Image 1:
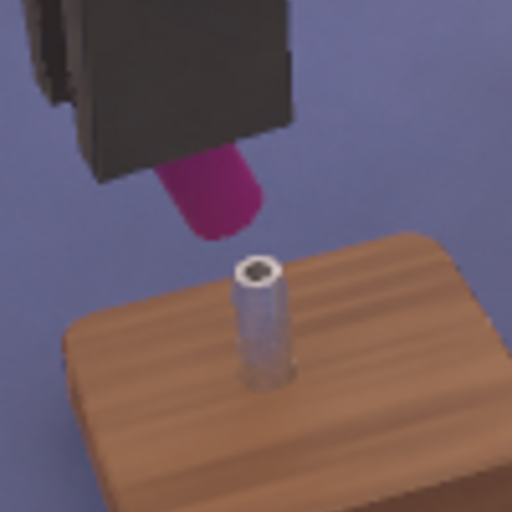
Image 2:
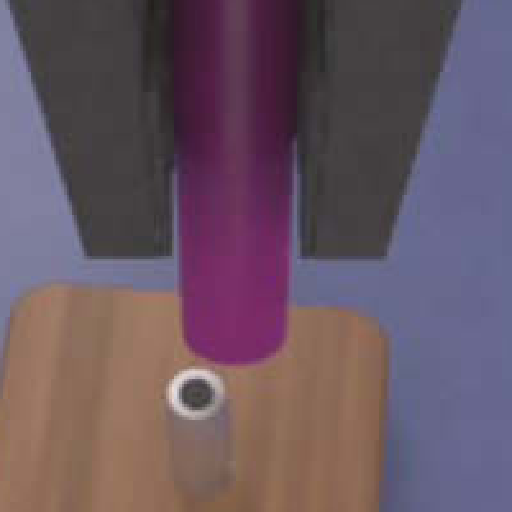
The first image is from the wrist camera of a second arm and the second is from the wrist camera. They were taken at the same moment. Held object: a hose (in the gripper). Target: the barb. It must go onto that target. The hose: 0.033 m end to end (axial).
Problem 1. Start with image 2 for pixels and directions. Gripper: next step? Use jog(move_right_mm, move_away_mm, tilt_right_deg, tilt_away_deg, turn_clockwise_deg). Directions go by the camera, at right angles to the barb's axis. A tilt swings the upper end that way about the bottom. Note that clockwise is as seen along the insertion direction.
jog(-3.6, -1.7, -1, -20, 0)

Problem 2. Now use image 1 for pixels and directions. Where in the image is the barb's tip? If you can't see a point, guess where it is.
[257, 271]

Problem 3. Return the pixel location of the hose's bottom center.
[226, 209]

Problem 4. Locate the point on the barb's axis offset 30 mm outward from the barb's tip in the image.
[236, 53]

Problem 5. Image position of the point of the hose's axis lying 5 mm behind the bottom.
[209, 181]

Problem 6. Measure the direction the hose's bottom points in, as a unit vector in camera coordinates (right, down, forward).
[0.39, 0.74, 0.55]

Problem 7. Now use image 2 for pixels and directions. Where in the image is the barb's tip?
[196, 393]

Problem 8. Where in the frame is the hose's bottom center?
[234, 334]

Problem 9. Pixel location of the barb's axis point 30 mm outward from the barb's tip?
[182, 165]

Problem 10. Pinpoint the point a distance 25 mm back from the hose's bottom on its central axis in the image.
[235, 39]

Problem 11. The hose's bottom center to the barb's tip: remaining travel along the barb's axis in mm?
7 mm

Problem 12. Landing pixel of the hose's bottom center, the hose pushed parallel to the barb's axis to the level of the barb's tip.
[234, 377]

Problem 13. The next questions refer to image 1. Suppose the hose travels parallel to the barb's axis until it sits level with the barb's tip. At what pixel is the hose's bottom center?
[231, 258]
